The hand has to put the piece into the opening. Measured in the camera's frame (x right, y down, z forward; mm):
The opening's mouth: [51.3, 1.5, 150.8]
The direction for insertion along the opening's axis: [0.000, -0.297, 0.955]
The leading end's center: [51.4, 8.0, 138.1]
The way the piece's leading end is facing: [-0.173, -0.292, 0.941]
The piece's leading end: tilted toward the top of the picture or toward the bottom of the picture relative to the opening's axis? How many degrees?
0°
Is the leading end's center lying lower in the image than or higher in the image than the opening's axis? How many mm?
2.4 mm lower
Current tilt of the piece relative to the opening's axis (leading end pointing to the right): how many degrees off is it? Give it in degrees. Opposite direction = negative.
-10
